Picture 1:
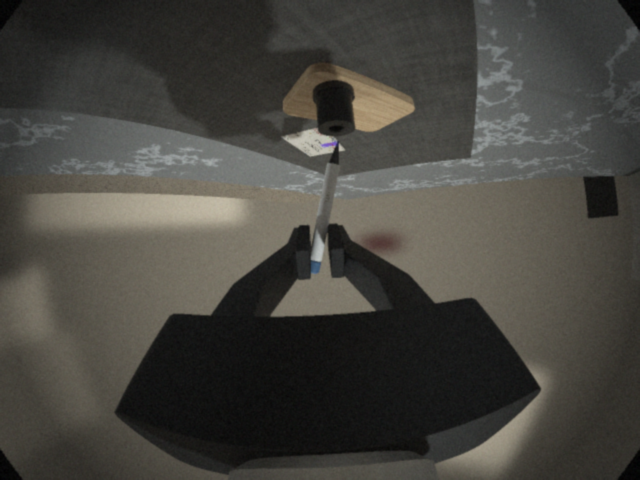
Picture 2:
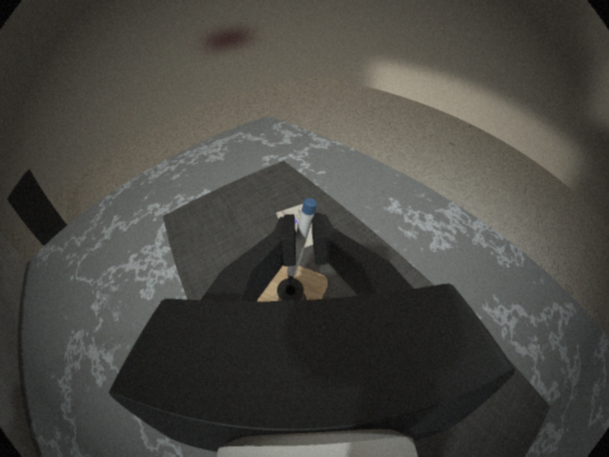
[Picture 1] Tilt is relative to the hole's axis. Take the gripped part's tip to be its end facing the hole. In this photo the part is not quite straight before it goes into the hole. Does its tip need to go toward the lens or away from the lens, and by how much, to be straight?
Away from the lens, 5°
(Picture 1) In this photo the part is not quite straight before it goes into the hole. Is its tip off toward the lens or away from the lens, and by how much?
Toward the lens, 5°
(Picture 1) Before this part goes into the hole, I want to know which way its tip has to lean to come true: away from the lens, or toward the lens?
Away from the lens
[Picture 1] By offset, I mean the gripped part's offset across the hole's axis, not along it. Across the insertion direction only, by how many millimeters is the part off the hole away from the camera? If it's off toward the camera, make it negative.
+2.1 mm
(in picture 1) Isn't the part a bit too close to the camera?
No
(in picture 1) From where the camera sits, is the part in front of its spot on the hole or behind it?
behind
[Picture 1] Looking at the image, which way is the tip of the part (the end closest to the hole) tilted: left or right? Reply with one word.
right
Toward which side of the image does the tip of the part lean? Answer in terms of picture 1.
Right
